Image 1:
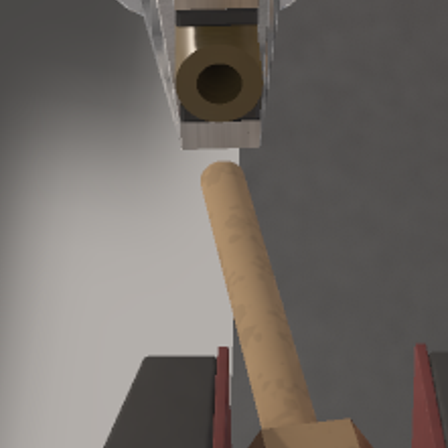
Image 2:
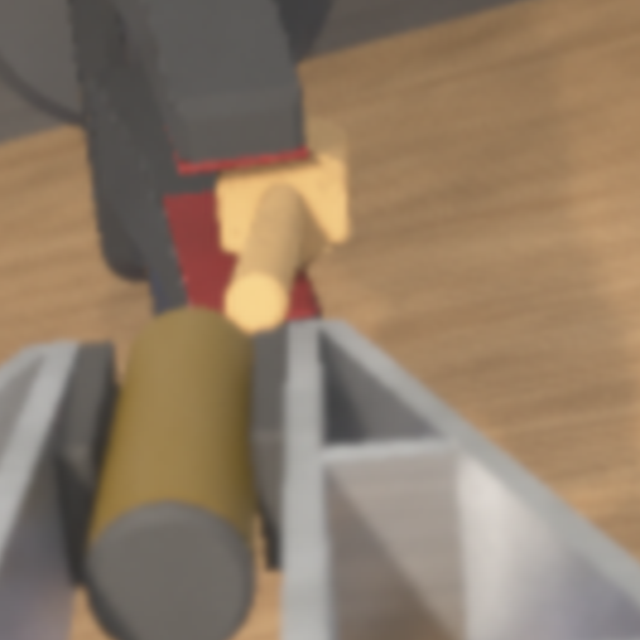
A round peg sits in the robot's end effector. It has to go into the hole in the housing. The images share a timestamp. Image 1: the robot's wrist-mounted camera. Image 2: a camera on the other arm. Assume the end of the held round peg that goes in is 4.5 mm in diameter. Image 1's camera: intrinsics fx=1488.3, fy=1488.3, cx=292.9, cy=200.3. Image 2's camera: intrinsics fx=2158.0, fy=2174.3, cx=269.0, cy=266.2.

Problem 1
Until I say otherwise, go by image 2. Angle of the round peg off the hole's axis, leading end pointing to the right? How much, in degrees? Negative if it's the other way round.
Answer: -3
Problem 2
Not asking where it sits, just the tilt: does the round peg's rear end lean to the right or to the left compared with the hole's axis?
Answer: Right
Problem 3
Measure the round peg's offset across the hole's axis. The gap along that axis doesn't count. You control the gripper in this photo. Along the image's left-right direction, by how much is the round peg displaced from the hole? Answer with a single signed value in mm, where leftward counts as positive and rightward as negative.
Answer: -4.0 mm
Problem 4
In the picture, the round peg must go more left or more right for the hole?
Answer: More left
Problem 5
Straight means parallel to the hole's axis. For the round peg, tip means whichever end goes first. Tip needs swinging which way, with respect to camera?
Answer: Away from the camera.
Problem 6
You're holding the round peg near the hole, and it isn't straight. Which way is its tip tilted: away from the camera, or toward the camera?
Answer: toward
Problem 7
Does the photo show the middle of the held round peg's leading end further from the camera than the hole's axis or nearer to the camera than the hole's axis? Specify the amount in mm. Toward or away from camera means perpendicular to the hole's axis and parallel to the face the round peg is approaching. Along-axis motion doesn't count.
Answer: Nearer, 0.9 mm
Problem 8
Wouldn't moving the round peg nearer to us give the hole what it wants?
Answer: No
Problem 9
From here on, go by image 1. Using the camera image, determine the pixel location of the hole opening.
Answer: (219, 84)
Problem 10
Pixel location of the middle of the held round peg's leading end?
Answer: (221, 176)
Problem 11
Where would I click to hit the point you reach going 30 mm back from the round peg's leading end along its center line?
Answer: (273, 368)
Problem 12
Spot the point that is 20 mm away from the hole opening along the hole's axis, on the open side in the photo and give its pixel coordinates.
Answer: (224, 182)
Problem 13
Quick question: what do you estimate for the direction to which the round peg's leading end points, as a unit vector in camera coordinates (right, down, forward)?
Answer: [-0.19, -0.56, 0.81]
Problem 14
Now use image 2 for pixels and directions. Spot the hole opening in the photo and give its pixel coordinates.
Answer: (193, 373)
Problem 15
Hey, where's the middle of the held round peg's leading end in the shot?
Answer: (255, 306)
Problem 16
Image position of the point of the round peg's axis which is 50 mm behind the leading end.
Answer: (285, 194)
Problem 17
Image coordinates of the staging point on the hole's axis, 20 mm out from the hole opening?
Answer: (204, 279)
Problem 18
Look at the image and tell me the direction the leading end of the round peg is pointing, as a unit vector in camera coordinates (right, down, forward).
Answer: [-0.05, 0.20, -0.98]
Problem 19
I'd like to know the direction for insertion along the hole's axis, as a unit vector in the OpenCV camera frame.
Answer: [-0.01, 0.31, -0.95]
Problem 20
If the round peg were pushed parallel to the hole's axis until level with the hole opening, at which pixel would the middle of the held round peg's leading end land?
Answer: (253, 365)
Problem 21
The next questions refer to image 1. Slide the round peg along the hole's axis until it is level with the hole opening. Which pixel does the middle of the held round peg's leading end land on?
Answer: (218, 117)
